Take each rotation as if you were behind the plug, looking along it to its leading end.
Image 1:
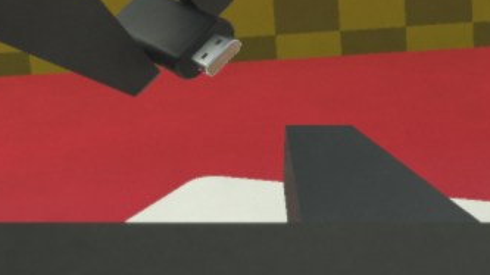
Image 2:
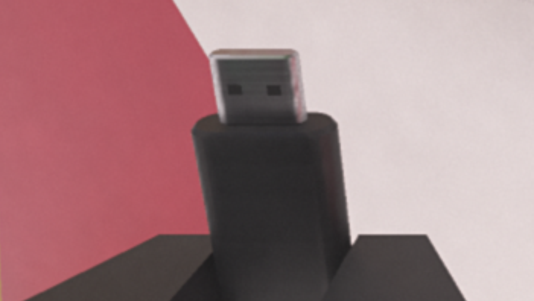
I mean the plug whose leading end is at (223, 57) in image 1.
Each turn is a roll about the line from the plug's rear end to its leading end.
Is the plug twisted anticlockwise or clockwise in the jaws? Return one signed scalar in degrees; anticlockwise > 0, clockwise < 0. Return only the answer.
0.0
